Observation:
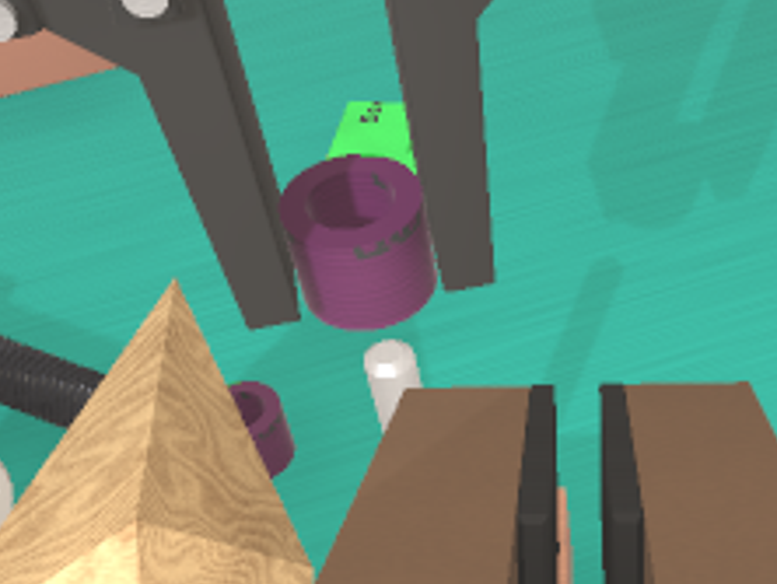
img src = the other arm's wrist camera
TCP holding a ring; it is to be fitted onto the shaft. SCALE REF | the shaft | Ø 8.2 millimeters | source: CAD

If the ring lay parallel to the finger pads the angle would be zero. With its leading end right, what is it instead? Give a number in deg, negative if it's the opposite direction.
0
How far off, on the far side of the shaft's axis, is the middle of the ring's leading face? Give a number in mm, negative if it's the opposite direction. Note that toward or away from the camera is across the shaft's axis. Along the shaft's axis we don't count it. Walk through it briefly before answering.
Leading end at x=370, y=283, shaft at x=387, y=352
Gap along the axis ≈ 22.3 mm
Pushed straight on, it lands at x=397, y=385
Its miss has a component of 35.1 px toward the camera
Scale that way ≈ 4.73 px/mm
Offset = 35.1 / 4.73 = 7.4 mm
Final answer: -7.4
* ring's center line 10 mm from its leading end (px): x=357, y=229
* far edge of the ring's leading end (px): x=359, y=240
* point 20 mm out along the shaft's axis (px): x=363, y=260
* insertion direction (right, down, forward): [0.05, 0.58, 0.82]
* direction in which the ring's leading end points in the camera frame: [0.04, 0.60, 0.80]
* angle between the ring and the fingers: 0 degrees
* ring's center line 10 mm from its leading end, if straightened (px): x=357, y=231
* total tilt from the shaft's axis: 2 degrees
